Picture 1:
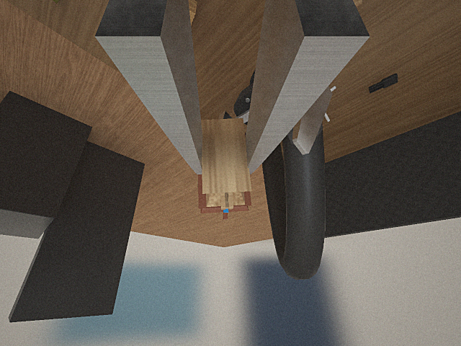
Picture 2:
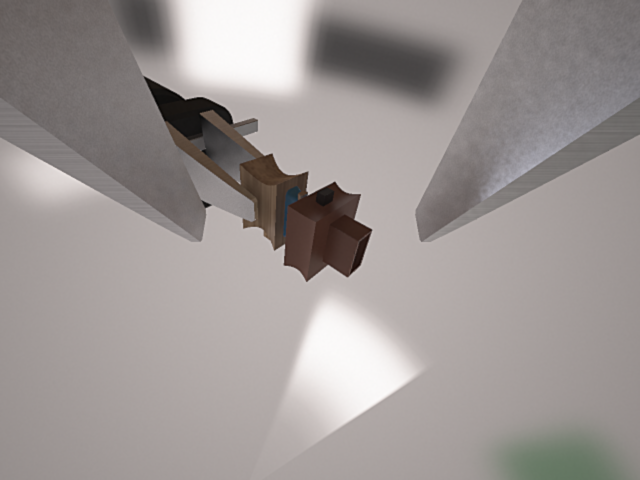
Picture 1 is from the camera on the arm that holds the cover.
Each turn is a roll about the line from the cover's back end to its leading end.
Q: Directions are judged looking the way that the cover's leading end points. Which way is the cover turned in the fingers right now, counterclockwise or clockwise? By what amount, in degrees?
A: 3 deg counterclockwise

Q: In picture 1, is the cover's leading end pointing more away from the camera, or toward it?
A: away

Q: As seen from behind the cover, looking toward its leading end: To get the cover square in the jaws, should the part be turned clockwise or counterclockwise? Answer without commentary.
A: clockwise

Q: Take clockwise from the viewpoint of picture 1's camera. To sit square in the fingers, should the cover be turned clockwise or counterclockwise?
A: clockwise
